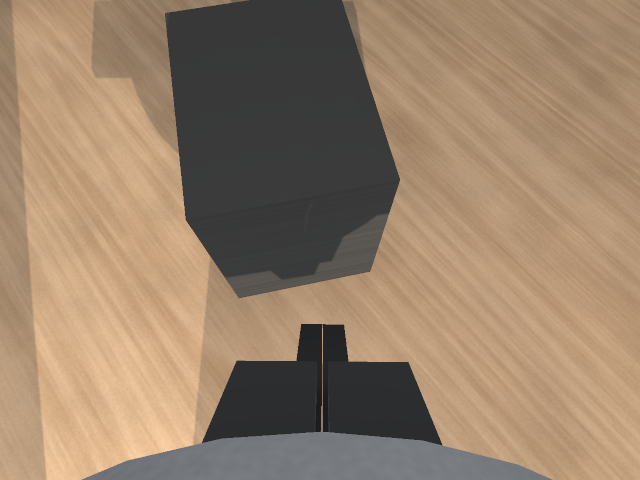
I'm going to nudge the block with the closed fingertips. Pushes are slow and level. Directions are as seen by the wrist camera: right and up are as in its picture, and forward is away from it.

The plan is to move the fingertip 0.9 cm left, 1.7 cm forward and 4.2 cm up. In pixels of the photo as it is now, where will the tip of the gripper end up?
(294, 210)

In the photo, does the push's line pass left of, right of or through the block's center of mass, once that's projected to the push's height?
Through it

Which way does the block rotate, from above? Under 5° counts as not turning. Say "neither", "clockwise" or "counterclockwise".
neither
